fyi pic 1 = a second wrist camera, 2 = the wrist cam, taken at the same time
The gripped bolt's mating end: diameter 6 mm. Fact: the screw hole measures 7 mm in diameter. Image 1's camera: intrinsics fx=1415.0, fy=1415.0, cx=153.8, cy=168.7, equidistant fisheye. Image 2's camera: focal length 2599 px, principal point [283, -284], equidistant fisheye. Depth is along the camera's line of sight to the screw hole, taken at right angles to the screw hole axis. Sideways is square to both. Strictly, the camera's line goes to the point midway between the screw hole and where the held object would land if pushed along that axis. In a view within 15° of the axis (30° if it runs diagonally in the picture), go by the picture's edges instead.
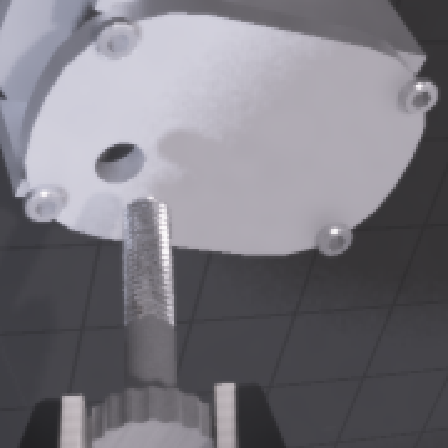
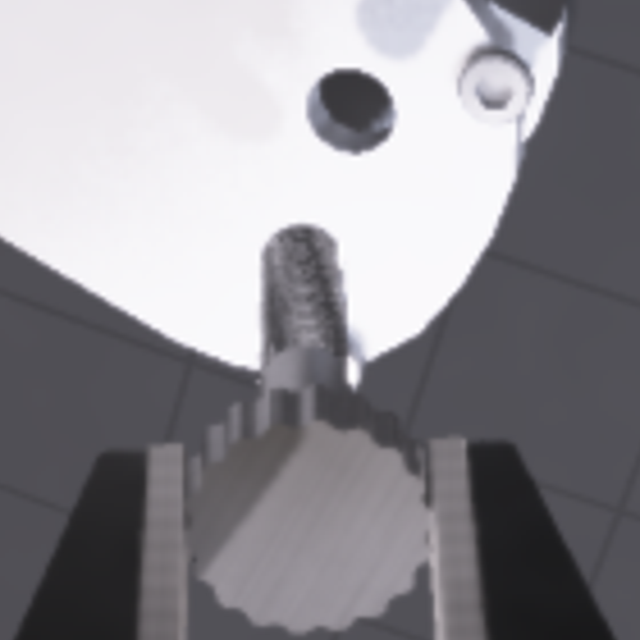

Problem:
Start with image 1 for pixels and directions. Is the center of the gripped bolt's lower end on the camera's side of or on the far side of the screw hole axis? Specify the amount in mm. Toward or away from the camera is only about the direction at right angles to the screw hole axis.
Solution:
5.0 mm to the camera's side
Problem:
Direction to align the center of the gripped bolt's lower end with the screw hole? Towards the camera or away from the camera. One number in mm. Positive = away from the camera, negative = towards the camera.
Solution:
5.0
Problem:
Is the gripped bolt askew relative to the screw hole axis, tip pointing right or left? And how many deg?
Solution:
14 degrees right
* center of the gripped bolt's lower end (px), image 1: [146, 212]
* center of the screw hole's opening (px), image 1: [120, 163]
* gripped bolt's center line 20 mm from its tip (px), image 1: [149, 336]
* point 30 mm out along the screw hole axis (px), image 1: [180, 323]
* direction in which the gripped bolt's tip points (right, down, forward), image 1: [-0.02, -0.68, 0.73]
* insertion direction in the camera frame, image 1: [-0.26, -0.64, 0.72]
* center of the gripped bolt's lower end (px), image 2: [302, 258]
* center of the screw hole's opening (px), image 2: [350, 111]
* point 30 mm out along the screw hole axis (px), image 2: [251, 281]
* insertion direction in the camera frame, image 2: [0.24, -0.23, 0.94]
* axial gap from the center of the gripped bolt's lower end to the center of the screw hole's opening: 15.5 mm
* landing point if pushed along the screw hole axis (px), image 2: [349, 173]
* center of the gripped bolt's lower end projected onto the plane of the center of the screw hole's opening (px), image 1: [116, 134]
